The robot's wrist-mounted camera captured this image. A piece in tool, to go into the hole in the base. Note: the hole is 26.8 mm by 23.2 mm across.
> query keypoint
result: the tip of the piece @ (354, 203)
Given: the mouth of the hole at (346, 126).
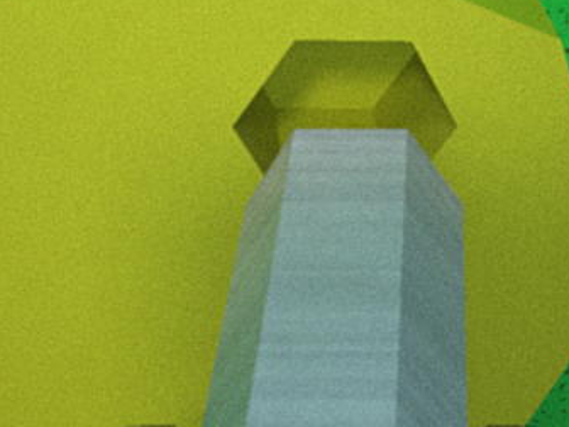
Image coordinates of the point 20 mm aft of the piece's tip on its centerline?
(343, 330)
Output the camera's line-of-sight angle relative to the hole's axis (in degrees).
33
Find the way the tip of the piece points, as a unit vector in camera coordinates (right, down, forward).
[0.00, -0.54, 0.84]
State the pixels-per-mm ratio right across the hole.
8.5
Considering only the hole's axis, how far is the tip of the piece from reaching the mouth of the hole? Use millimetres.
3.2 mm
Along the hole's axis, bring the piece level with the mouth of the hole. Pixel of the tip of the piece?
(351, 188)
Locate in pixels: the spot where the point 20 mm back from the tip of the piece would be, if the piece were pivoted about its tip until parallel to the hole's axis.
(374, 316)
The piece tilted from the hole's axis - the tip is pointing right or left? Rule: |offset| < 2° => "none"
right
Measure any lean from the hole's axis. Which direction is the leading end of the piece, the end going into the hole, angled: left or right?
right
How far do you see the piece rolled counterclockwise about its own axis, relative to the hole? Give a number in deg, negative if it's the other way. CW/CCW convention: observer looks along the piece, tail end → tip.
7
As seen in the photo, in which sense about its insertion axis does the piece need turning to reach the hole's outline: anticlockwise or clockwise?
clockwise
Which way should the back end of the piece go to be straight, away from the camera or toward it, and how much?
Toward the camera, 4 degrees.
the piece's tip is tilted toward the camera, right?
yes
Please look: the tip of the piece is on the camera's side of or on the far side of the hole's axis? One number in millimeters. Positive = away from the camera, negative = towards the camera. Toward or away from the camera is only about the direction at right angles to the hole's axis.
8.9
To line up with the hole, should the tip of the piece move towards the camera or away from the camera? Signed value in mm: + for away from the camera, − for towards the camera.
-8.9
